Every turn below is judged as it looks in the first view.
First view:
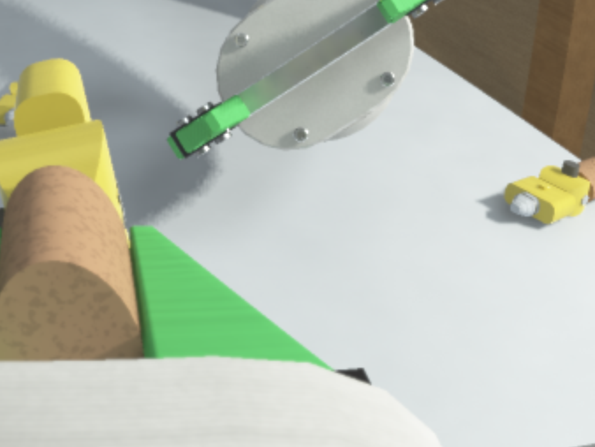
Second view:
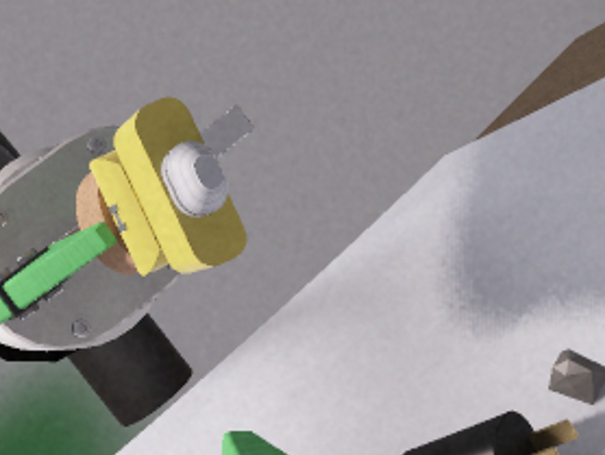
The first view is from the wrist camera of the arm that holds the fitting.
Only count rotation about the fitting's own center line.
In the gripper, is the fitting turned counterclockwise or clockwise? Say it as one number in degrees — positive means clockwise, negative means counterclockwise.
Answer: -11.9
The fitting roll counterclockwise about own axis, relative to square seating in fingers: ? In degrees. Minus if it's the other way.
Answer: 11.9
